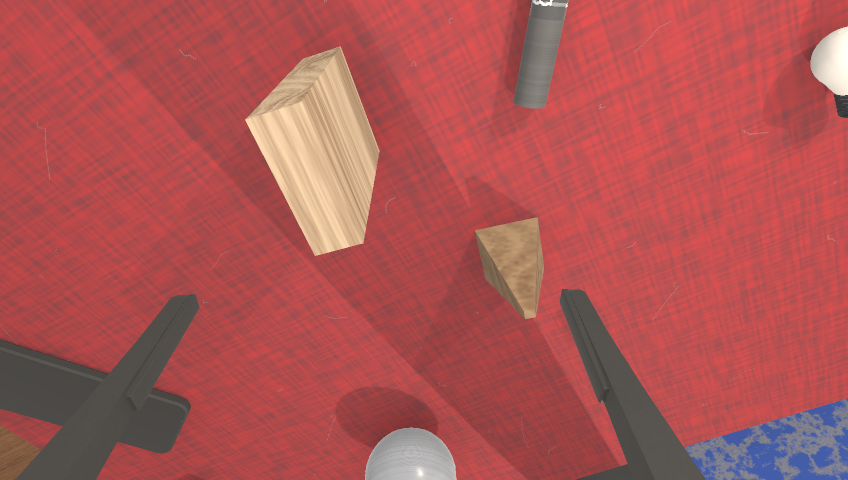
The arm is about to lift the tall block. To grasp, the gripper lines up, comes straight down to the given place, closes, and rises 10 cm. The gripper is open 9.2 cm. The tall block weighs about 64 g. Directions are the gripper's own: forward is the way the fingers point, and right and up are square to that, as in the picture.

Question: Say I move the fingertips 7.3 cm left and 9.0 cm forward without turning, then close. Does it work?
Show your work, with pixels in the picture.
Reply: Open fingertips: (104, 161) and (327, 158)
Their height above the table: 6.4 cm
Way in: a finger hits the tall block at (317, 186).
Answer: No.

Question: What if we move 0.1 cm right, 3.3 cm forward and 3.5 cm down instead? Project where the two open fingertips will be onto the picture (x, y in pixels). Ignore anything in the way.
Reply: (263, 316) and (524, 312)
